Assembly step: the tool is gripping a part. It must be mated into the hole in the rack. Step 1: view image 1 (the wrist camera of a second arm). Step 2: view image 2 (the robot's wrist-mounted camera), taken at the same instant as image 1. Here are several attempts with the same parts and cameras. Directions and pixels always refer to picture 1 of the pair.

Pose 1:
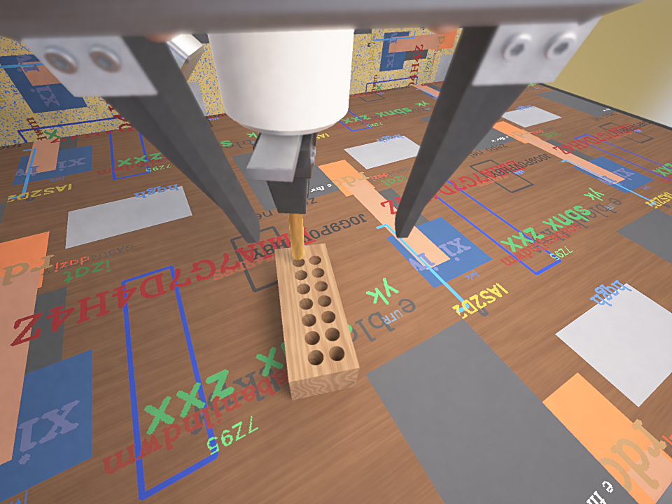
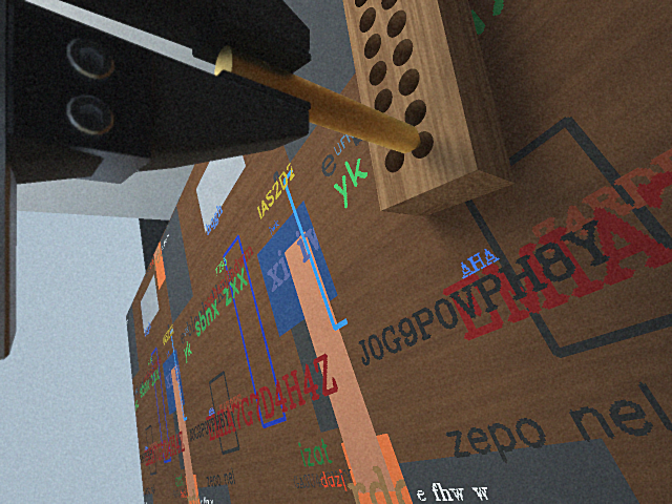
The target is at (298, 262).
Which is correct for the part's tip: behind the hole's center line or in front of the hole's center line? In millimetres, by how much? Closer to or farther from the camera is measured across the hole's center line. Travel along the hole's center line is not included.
0.0 mm

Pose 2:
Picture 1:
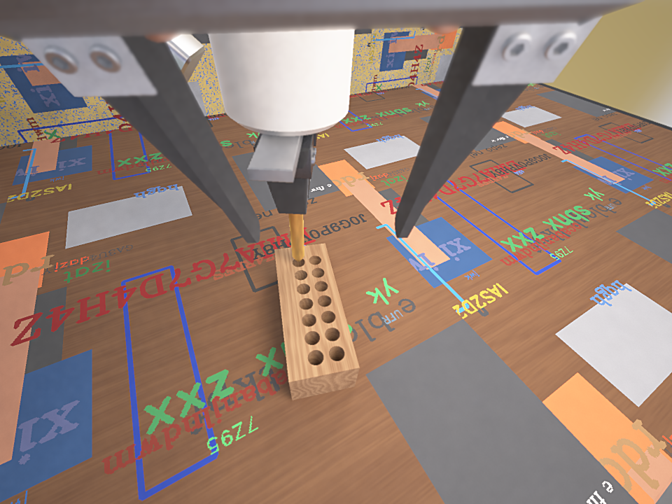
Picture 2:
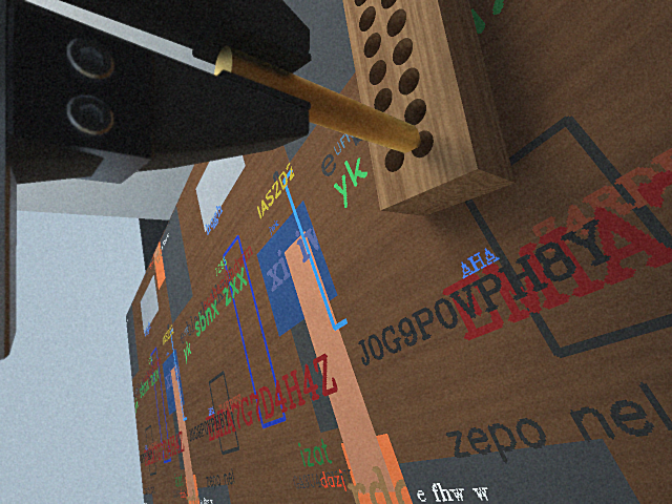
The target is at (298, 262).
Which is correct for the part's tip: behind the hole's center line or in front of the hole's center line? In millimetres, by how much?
0.0 mm

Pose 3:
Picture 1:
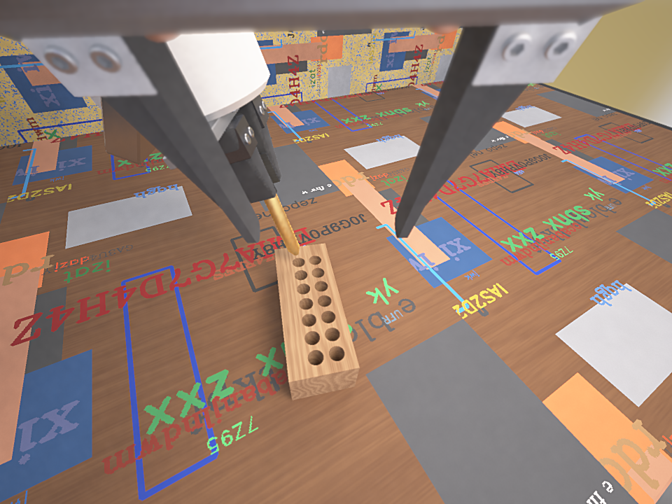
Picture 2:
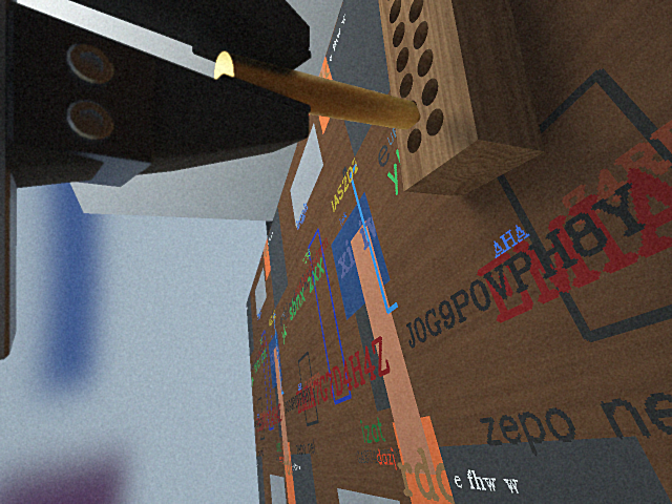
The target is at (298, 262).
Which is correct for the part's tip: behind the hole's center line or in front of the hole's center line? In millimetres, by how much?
0.3 mm behind

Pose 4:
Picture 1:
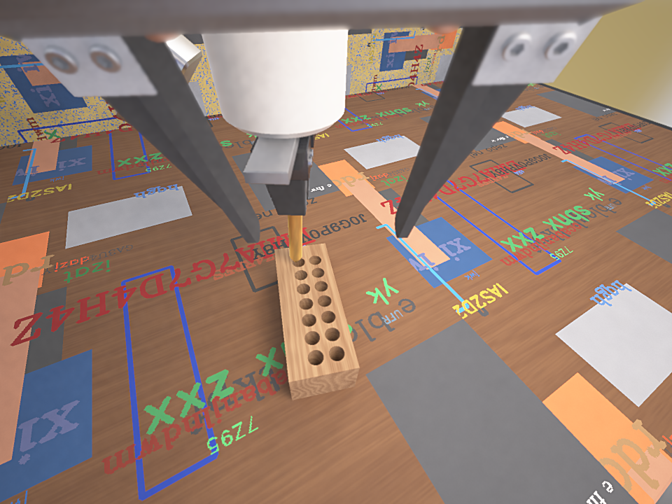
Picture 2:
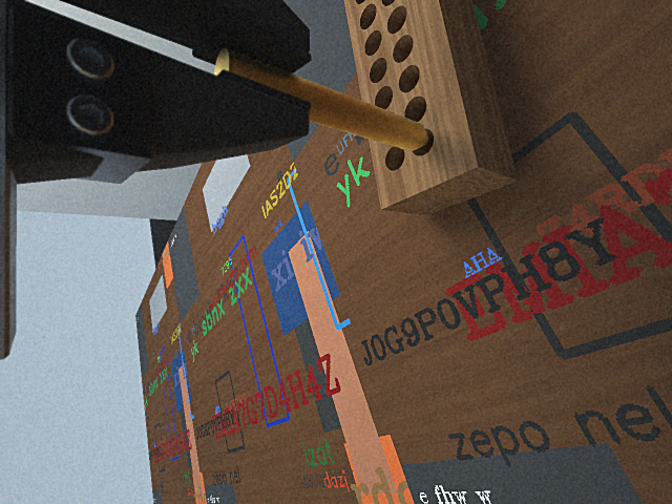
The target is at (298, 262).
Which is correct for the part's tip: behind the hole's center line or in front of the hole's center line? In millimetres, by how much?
0.5 mm behind

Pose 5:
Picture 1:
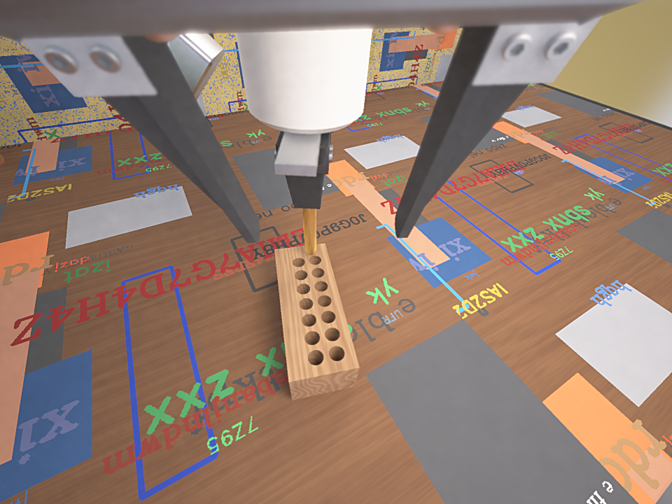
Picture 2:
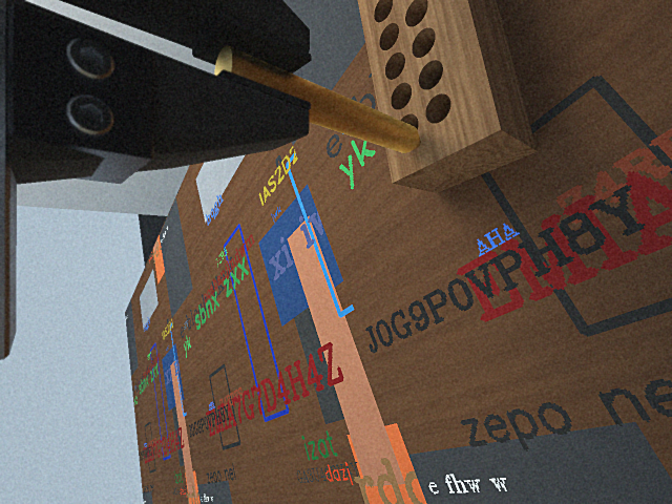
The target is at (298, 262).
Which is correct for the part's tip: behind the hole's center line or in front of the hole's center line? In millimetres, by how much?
9.0 mm behind
